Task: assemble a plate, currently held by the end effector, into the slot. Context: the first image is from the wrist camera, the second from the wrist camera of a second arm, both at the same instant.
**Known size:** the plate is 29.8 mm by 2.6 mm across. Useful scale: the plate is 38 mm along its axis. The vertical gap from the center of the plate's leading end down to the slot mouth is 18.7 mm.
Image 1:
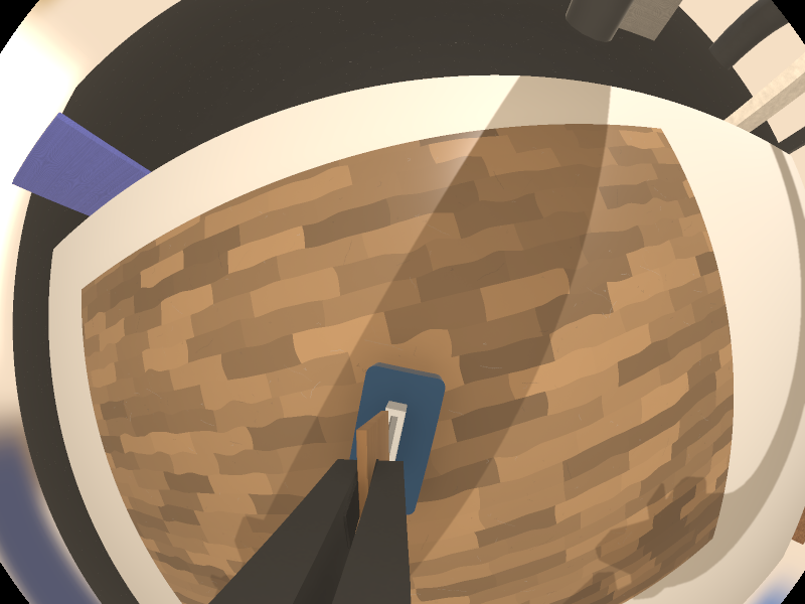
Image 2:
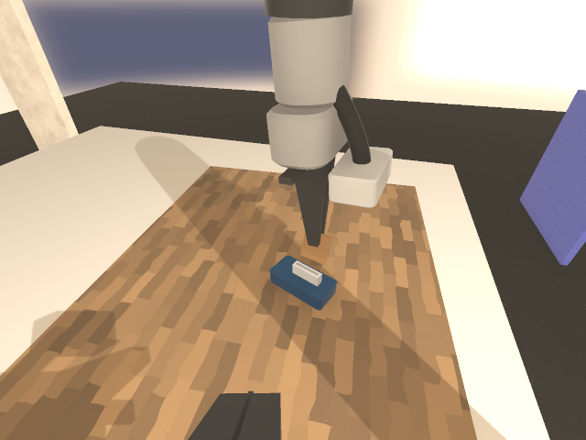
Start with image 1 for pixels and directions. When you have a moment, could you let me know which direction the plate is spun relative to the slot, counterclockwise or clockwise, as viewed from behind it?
Counterclockwise
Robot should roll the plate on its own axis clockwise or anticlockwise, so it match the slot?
clockwise
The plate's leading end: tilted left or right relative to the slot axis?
Right
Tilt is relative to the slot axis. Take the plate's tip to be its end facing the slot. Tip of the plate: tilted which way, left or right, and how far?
4° to the right
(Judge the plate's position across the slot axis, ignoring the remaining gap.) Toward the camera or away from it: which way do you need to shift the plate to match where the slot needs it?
Away
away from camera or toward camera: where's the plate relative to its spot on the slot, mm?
toward camera, 6.9 mm
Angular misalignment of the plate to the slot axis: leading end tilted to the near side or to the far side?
Far side
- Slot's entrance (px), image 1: [387, 448]
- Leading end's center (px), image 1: [385, 449]
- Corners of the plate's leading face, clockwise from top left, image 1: [381, 410], [388, 410], [389, 486], [383, 486]
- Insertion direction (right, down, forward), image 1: [0.05, 0.09, 0.99]
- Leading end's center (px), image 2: [312, 259]
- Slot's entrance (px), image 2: [307, 268]
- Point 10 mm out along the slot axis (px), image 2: [307, 262]
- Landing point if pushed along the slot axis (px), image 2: [312, 271]
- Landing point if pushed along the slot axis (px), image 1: [390, 433]
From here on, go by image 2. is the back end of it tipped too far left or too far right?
right
